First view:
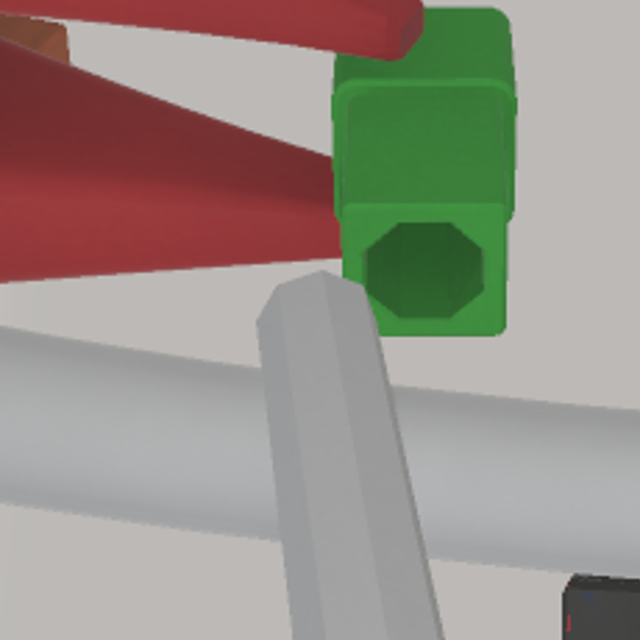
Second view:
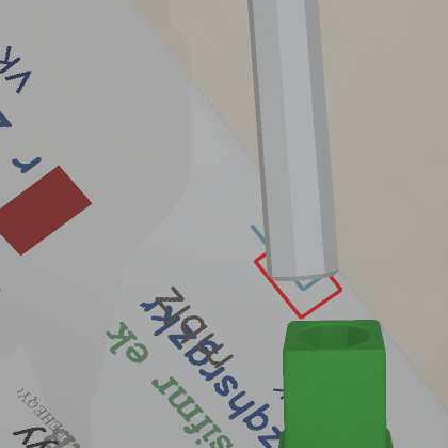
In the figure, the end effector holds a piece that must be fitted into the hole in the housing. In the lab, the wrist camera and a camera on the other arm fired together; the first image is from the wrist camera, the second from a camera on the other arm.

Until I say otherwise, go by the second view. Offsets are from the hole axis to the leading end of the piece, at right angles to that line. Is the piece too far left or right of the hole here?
left

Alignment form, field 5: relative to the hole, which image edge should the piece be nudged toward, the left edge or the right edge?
Right edge

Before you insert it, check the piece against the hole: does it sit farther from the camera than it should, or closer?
Closer

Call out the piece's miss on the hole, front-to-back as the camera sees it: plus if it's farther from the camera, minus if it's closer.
-8.5 mm

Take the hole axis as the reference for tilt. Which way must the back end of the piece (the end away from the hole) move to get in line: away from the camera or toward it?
Toward it

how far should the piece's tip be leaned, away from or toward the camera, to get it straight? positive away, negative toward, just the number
+9°

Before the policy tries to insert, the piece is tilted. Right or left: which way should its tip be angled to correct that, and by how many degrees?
Left, 3 degrees
